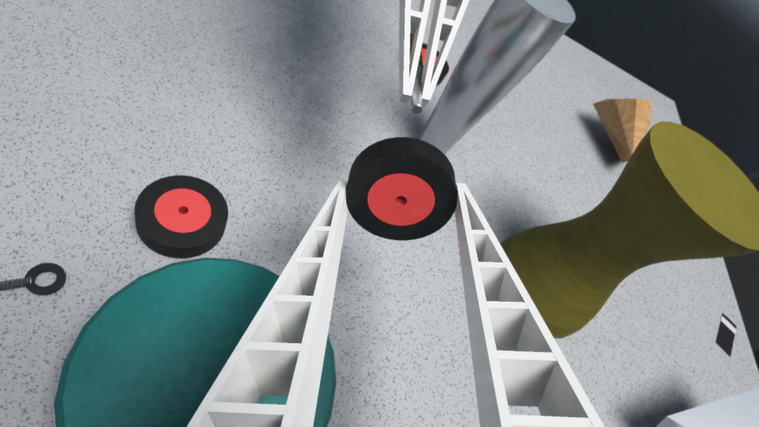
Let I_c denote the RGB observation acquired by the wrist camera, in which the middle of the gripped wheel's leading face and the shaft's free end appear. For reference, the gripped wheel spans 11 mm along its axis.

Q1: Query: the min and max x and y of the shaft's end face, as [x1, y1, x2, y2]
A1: [411, 104, 422, 114]
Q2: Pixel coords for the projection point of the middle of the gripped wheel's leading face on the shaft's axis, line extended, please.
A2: (417, 119)
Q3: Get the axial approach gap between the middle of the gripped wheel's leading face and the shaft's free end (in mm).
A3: 7 mm
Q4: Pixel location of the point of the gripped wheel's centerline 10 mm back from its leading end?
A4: (401, 198)
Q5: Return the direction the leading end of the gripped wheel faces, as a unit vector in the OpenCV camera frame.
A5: [0.06, -0.66, 0.75]
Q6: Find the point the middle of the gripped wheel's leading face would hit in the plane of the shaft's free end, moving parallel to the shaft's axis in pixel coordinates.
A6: (401, 171)
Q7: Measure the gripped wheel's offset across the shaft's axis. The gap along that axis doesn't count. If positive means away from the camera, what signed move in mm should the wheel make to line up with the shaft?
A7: -26 mm
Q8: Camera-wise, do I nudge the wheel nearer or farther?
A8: nearer
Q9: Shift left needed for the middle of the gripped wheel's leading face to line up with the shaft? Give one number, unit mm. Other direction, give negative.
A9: -5
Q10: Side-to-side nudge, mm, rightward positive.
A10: 5 mm
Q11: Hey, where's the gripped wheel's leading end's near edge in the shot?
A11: (401, 135)
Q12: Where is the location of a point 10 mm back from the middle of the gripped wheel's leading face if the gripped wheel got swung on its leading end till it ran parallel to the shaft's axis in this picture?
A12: (401, 198)
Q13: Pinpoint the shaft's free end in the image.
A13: (417, 109)
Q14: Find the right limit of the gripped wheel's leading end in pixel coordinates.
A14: (454, 181)
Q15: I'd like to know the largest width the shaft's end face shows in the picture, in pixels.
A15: 11 px
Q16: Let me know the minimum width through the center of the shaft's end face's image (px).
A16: 10 px
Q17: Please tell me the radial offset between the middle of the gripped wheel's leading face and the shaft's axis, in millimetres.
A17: 27 mm
